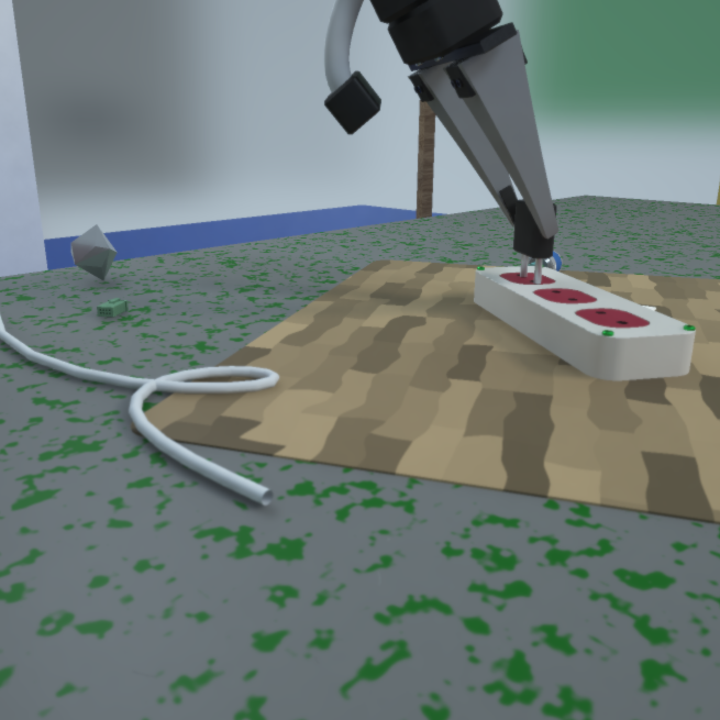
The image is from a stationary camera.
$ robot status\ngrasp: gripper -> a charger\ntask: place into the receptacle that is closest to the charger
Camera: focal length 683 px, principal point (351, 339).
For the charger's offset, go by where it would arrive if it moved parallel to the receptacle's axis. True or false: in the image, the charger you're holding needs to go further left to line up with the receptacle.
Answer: True
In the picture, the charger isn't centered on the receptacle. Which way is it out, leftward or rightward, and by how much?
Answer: Rightward, 2 mm
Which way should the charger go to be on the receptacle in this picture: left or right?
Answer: left
